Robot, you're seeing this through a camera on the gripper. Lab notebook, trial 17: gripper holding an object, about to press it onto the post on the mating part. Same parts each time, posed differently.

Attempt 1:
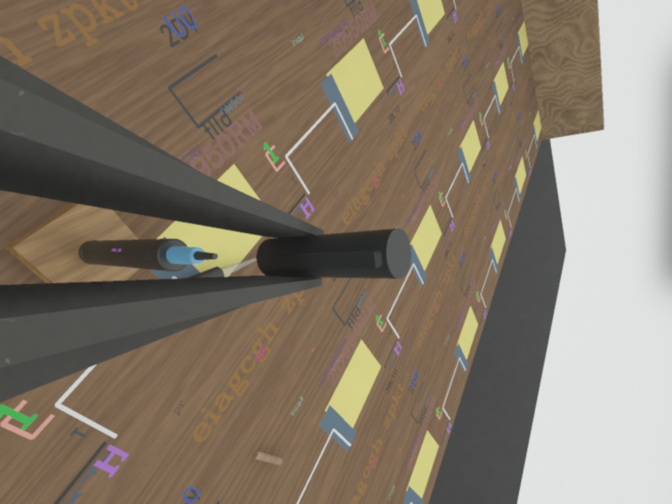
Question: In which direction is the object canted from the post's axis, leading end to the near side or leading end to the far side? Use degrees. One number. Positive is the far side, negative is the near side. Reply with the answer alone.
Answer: -1

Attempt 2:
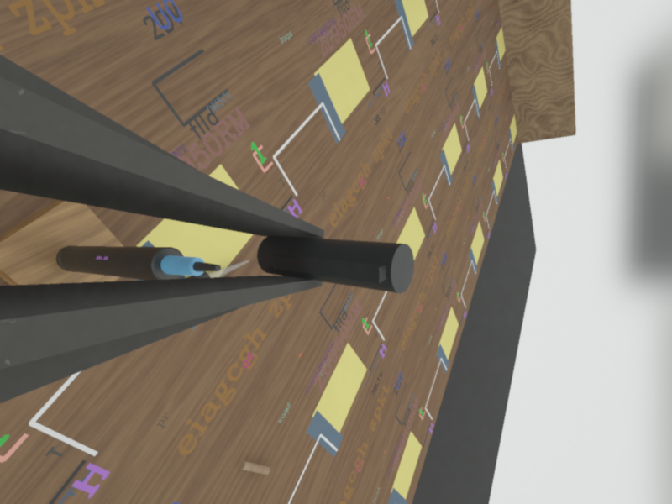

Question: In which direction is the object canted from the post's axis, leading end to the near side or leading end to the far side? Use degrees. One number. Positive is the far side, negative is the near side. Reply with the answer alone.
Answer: 0

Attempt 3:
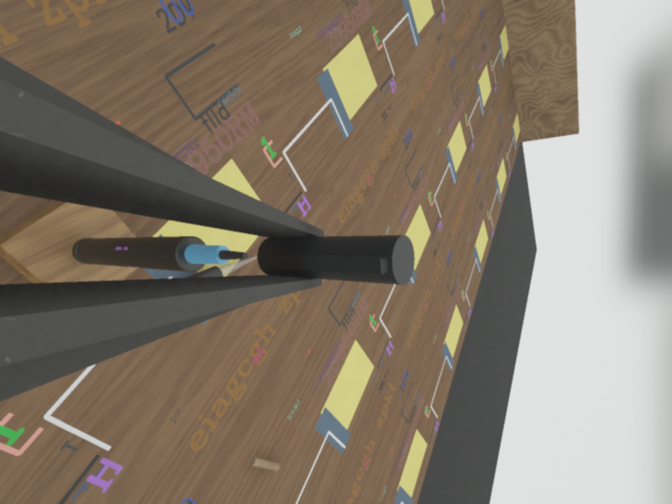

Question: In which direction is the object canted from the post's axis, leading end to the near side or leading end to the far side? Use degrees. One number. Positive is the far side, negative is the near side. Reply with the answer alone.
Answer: 0

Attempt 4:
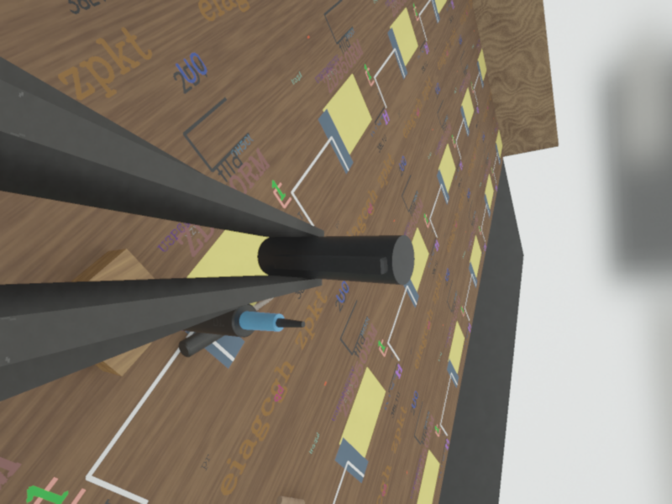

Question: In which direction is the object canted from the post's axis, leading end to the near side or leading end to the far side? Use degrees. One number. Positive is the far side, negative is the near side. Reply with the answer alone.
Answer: 1

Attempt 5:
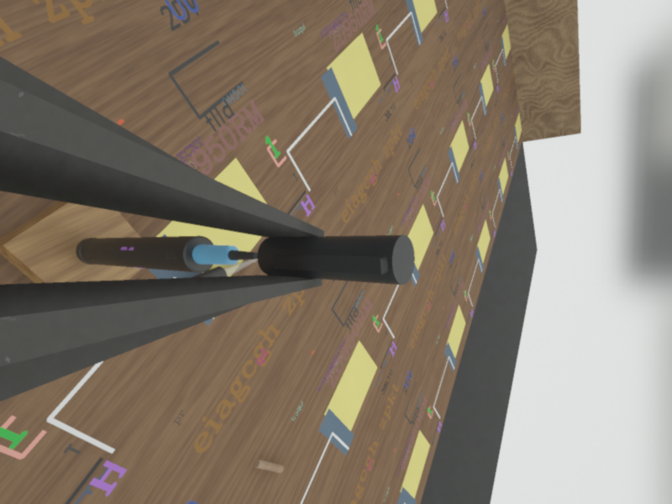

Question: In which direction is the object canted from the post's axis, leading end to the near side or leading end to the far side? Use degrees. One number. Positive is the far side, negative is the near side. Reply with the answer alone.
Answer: 0
